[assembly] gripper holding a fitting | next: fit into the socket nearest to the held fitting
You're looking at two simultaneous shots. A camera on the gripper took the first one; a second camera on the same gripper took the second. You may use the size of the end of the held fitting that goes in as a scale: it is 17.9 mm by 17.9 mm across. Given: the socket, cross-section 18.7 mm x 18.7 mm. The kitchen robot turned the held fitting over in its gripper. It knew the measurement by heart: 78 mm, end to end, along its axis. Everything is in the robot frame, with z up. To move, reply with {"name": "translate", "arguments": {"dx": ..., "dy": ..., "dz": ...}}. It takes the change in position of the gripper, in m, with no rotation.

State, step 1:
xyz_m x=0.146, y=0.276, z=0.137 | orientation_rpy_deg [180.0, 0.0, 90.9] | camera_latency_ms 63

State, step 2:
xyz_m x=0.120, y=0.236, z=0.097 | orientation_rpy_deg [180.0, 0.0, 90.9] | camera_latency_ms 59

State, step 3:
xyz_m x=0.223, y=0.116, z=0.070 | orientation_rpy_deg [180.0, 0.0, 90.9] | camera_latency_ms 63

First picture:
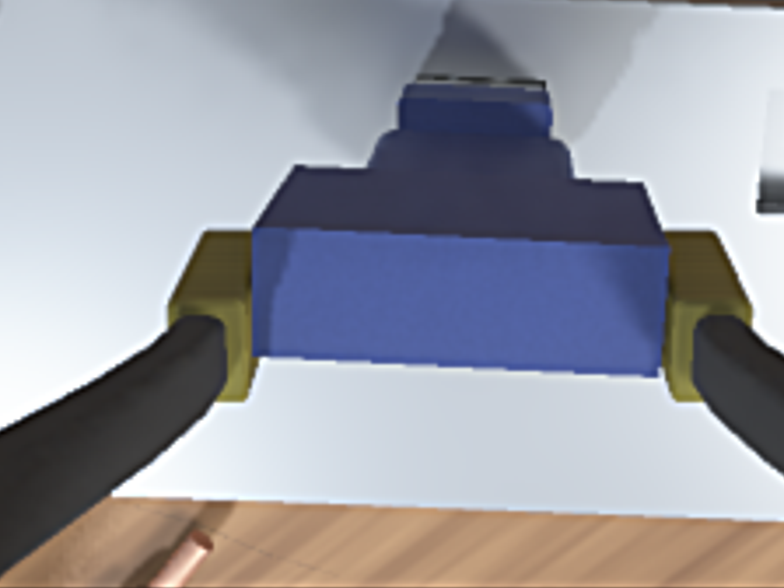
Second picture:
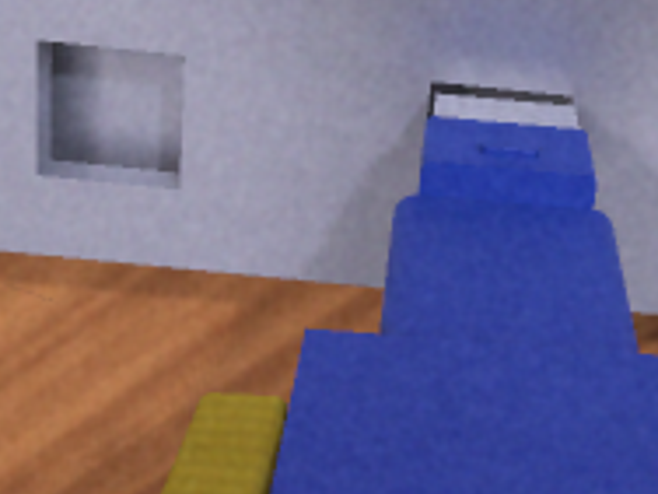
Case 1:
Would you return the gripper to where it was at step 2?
{"name": "translate", "arguments": {"dx": -0.103, "dy": 0.120, "dz": 0.027}}
